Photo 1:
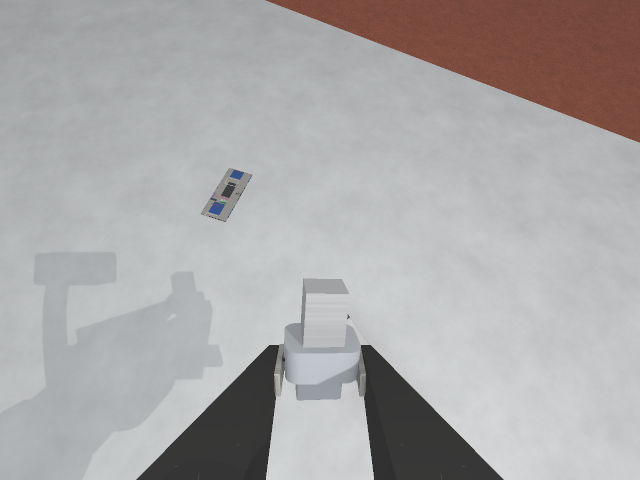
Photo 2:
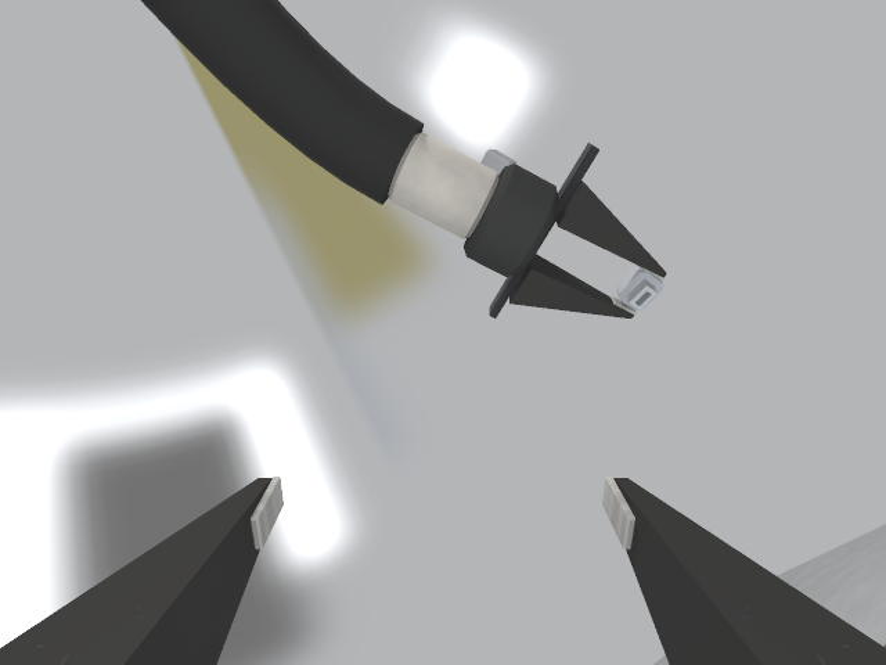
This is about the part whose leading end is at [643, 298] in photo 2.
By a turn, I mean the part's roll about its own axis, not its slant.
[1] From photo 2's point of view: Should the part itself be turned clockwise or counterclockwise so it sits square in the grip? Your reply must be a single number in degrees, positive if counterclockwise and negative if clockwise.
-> 7

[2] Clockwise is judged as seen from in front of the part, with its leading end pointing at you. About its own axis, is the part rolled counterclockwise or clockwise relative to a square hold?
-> Clockwise

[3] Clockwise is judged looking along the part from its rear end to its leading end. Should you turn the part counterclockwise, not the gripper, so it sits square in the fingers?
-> No

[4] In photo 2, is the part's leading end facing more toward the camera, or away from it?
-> Toward

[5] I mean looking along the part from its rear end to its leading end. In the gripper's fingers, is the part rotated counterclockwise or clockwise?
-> Counterclockwise

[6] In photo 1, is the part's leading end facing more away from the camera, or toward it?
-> Away
